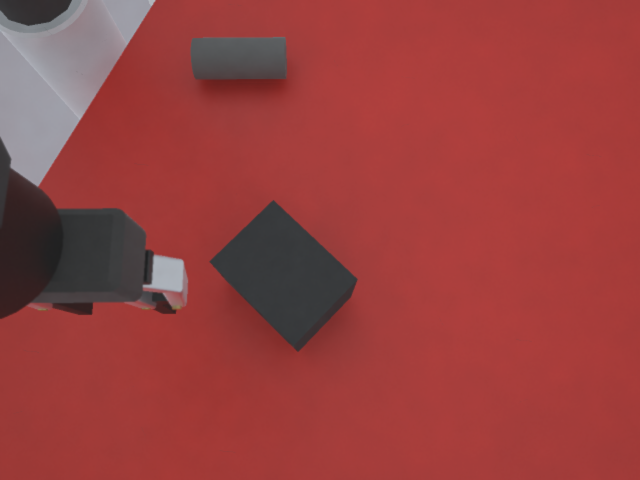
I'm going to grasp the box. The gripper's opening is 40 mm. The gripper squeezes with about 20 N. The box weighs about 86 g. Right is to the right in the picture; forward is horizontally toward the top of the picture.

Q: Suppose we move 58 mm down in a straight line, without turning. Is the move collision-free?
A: Yes
